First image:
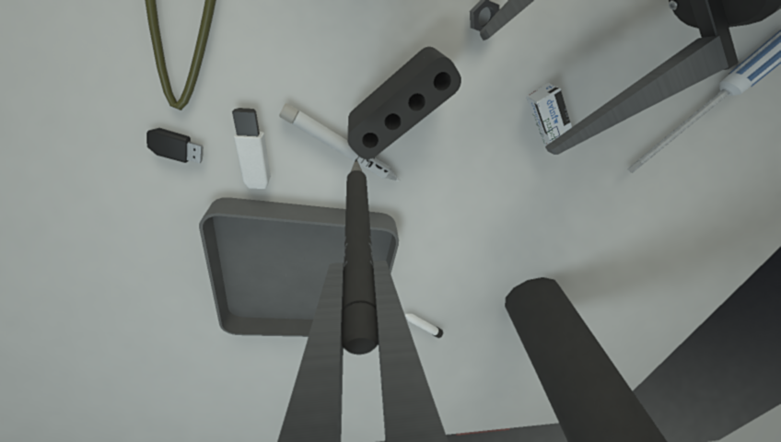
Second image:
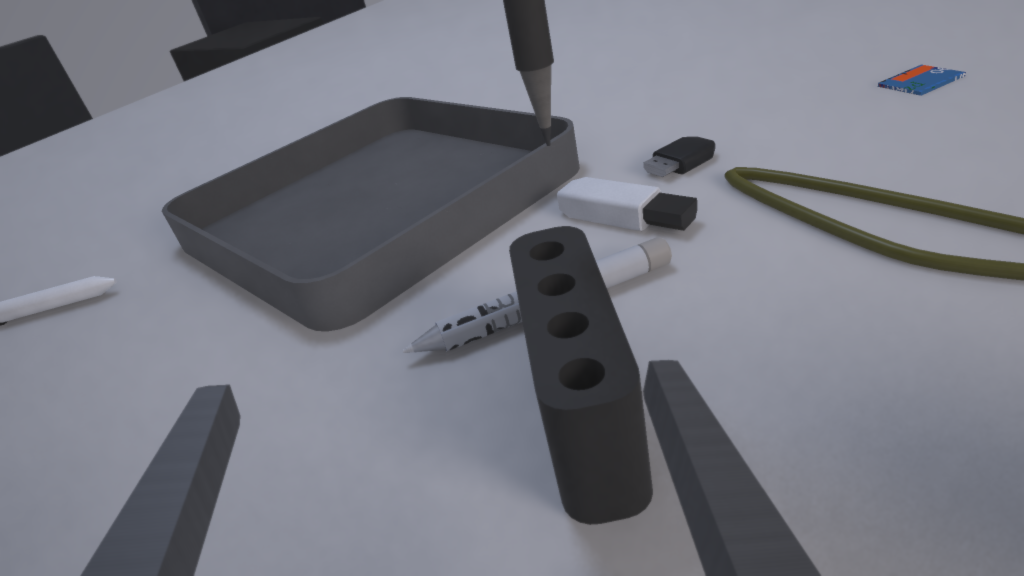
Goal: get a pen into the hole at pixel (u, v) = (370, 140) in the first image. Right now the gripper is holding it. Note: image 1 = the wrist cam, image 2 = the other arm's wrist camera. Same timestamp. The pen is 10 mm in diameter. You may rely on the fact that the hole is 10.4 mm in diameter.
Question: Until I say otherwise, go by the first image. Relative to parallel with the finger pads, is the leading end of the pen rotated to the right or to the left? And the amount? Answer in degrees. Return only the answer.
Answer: 0°
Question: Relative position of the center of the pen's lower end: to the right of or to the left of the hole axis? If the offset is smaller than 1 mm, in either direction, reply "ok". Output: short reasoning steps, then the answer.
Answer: Leading end at (356, 159), hole at (370, 140)
Gap along the axis ≈ 28.9 mm
Pushed straight in, it lands at (355, 139)
Its miss has a component of 14.4 px to the left
Scale that way ≈ 1.59 px/mm
Offset = 14.4 / 1.59 = 9.1 mm
Final answer: Left
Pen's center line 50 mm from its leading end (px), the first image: (357, 210)
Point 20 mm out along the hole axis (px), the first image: (371, 153)
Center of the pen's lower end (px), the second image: (548, 145)
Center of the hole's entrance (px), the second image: (546, 250)
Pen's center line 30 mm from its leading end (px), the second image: (529, 33)
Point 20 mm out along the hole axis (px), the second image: (534, 189)
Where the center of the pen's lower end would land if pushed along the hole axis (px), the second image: (564, 235)
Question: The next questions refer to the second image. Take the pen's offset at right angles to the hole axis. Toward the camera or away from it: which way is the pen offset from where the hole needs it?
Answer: Away
